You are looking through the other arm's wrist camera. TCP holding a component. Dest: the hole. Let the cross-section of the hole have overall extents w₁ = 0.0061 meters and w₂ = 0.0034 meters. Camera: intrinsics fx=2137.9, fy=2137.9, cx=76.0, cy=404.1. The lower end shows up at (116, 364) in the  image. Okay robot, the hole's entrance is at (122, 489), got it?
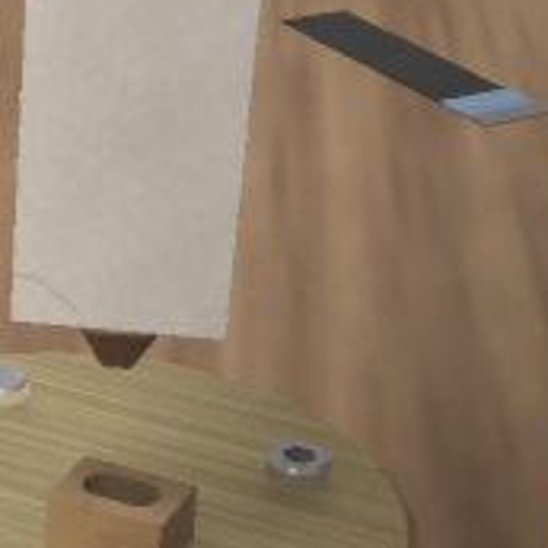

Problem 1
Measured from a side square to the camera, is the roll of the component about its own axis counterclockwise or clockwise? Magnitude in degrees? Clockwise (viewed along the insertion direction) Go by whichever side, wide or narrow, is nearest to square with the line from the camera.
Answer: 2° clockwise

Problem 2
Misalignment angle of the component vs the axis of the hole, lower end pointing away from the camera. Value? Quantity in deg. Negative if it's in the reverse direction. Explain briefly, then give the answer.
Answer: If it were straight, the component would be seen about 62° from end-on
It's seen about 62° from end-on
Its top leans 62 - 62 = 0°
Answer: 0

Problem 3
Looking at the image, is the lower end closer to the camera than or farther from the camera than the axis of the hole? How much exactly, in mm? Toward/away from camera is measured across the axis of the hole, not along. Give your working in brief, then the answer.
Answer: Lower end at (116, 364), hole at (122, 489)
Gap along the axis ≈ 9.9 mm
Pushed straight in, it lands at (111, 481)
Its miss has a component of 7.8 px farther from the camera
Scale that way ≈ 6.89 px/mm
Offset = 7.8 / 6.89 = 1.1 mm
Answer: 1.1 mm farther

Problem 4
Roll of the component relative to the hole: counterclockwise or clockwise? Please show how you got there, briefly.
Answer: Across its lower end, its midline runs from (99, 362) to (133, 365)
Matched to the hole, that would run from (101, 359) to (132, 368)
So it's rolled about 22° counterclockwise
Answer: Counterclockwise

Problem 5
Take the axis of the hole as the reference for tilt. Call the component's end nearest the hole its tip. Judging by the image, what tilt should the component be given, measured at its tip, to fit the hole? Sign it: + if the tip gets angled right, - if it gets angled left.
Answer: 2°

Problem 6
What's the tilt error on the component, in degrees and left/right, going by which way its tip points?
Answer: 2° left

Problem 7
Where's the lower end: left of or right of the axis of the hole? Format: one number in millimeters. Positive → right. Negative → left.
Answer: -0.8

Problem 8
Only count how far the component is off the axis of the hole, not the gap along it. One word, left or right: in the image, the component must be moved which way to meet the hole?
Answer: right
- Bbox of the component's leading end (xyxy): [99, 359, 133, 369]
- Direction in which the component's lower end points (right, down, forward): [-0.06, 0.87, 0.49]
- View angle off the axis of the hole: 59°
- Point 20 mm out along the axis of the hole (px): (133, 242)
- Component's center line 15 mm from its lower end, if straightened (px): (125, 171)
